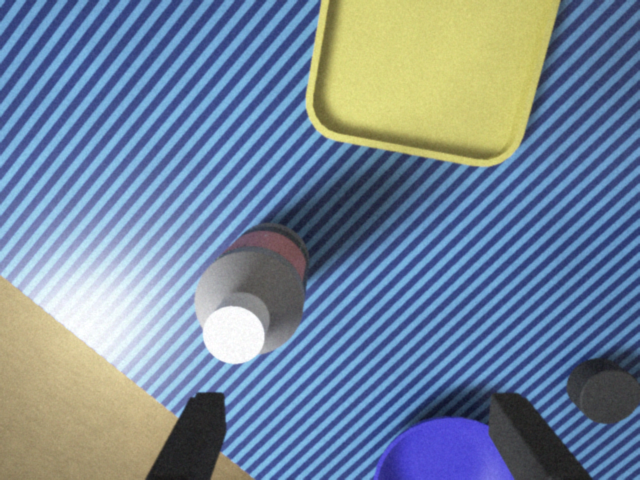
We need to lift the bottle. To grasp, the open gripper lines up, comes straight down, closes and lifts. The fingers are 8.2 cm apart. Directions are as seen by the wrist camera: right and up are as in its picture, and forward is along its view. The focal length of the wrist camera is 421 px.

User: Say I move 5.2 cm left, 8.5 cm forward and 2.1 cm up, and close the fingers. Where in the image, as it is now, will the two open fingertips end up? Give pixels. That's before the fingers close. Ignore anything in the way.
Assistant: (162, 304) and (321, 304)

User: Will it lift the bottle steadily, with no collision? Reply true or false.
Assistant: true
